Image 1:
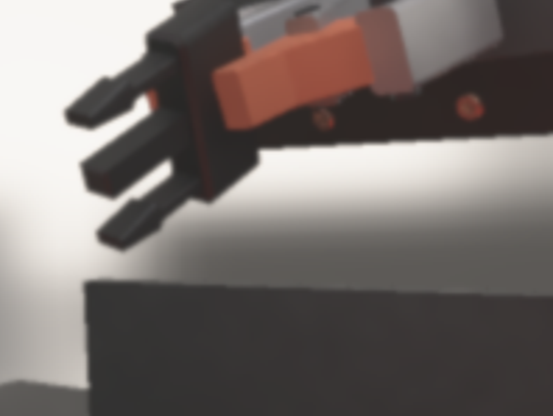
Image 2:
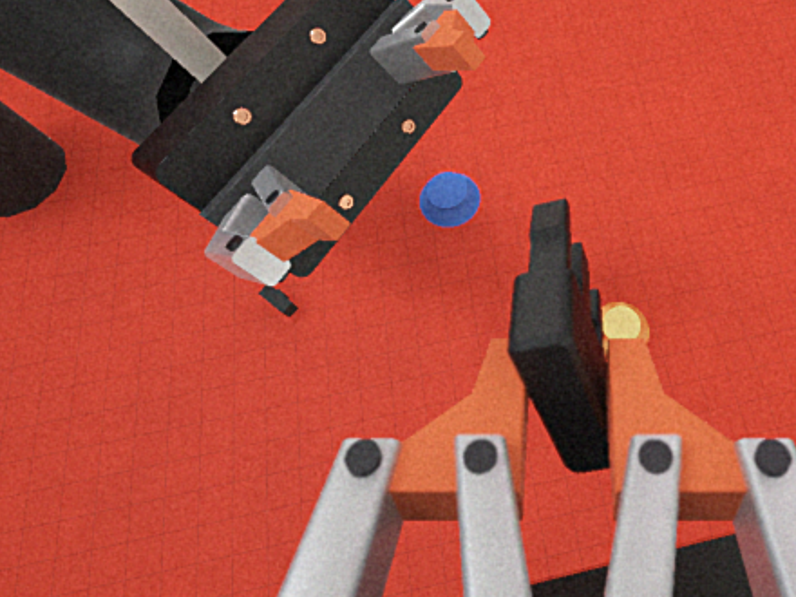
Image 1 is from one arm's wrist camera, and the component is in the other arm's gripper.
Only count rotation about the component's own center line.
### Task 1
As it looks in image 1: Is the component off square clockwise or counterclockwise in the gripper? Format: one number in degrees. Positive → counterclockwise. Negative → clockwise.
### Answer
-16
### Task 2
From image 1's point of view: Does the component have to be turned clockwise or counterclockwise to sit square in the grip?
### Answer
Counterclockwise
